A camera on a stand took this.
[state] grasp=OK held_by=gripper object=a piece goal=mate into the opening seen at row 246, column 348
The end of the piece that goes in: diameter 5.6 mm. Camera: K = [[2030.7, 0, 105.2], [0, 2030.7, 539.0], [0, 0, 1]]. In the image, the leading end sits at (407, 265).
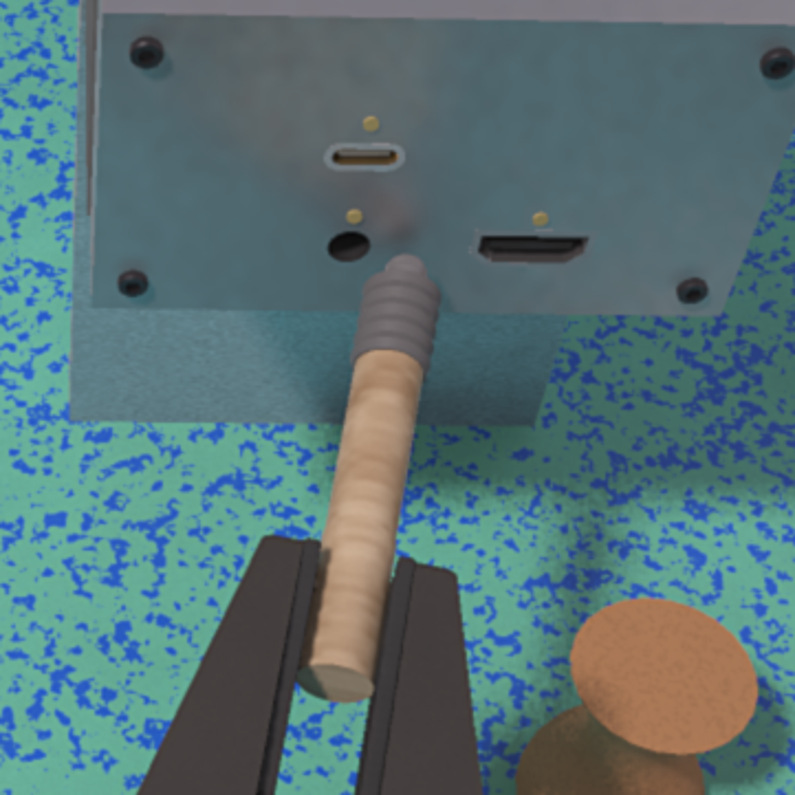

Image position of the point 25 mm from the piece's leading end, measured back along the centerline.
(381, 414)
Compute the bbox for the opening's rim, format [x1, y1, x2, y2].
[327, 231, 370, 262]
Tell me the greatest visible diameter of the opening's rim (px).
44
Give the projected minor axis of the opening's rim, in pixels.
31
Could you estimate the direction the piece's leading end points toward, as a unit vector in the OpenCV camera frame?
[0.21, -0.83, 0.52]
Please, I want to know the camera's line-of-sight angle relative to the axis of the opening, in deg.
45.4
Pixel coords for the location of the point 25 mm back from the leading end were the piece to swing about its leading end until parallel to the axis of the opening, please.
(427, 407)
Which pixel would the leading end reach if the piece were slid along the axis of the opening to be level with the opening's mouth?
(405, 250)
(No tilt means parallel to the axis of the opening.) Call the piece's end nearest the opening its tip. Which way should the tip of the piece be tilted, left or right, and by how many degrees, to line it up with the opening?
Left, 13.5 degrees
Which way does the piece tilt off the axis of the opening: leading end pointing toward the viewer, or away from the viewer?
toward
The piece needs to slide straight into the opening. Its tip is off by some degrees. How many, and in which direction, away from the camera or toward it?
2.4 degrees, toward the camera.
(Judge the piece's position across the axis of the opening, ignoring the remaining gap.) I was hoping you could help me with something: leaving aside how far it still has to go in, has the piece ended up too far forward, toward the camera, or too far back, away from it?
back
